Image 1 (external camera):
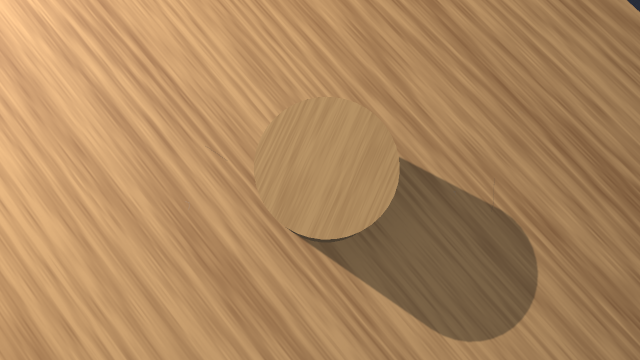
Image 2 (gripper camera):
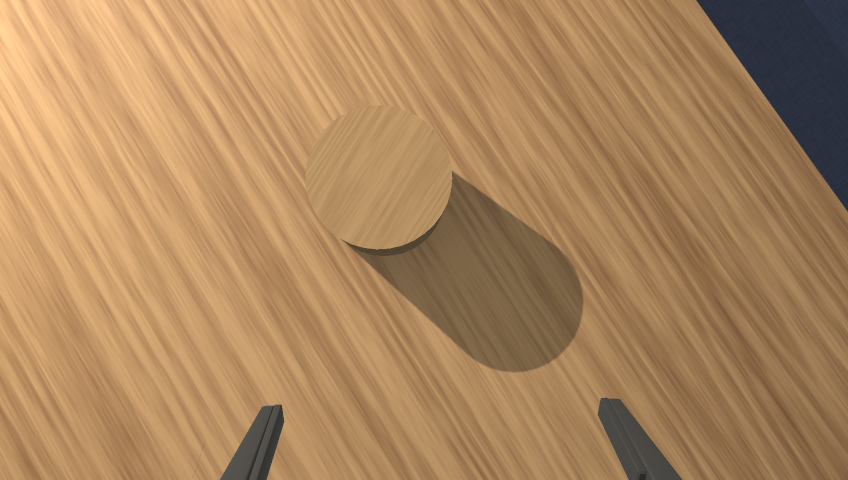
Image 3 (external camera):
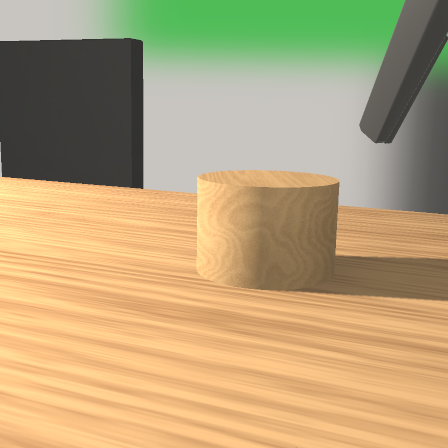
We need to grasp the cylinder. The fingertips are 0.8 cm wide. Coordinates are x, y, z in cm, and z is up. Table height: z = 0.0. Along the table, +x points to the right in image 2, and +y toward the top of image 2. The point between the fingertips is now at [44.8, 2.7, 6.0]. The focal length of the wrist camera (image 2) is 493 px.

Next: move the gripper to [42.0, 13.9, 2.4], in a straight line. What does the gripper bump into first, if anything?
Nothing

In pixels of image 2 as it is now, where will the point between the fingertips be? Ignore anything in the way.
[368, 117]

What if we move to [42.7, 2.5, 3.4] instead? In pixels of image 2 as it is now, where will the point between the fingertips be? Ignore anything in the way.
[383, 398]

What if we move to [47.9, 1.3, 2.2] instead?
[511, 421]

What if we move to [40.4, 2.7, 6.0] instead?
[307, 409]

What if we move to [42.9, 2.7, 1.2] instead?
[391, 382]

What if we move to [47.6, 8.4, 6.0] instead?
[522, 237]
